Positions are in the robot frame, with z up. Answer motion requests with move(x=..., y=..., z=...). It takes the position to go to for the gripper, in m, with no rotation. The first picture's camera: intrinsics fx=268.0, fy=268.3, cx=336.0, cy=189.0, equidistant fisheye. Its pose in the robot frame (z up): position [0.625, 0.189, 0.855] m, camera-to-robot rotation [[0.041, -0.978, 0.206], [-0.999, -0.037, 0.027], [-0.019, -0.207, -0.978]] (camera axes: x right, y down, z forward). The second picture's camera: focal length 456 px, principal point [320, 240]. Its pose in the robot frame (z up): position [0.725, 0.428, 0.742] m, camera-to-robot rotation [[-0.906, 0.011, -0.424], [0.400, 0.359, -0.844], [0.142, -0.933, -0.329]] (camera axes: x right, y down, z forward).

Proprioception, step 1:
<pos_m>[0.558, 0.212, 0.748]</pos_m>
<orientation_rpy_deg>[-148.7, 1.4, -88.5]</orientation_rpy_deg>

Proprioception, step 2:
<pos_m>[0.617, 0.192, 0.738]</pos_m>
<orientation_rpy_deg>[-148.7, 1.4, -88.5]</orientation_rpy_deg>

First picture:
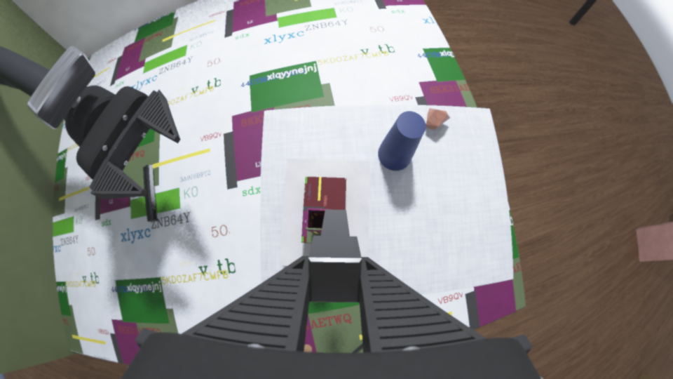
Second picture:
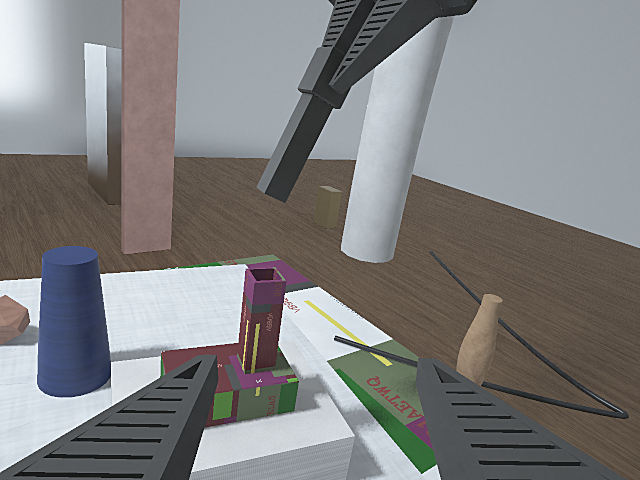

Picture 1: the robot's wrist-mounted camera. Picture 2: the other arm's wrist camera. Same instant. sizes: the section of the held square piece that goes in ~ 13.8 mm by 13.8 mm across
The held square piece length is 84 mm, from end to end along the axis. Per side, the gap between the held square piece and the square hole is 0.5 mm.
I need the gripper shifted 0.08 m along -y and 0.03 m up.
move(x=0.617, y=0.112, z=0.768)

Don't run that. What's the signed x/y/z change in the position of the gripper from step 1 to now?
[0.059, -0.020, -0.010]

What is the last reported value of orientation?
[-148.7, 1.4, -88.5]

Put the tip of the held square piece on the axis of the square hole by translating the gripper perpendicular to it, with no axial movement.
move(x=0.621, y=0.208, z=0.738)
